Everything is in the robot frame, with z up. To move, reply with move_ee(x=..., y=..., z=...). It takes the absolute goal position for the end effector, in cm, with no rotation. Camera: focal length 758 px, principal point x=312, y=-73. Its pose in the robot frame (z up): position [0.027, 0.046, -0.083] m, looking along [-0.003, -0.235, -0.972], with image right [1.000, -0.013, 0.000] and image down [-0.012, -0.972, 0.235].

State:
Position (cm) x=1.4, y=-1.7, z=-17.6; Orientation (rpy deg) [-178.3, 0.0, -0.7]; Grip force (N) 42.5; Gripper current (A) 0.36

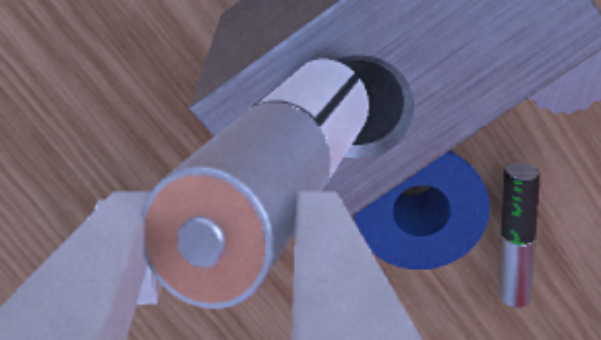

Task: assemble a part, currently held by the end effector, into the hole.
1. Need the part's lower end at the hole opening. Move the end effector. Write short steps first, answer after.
Now at x=1.4, y=-1.7, z=-17.6
Move by x=0.7, y=-0.3, z=-0.4
x: 1.4 + 0.7 = 2.1
y: -1.7 - 0.3 = -2.0
z: -17.6 - 0.4 = -18.0
Answer: move_ee(x=2.1, y=-2.0, z=-18.0)

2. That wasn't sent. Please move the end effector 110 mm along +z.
move_ee(x=1.4, y=-1.7, z=-6.6)
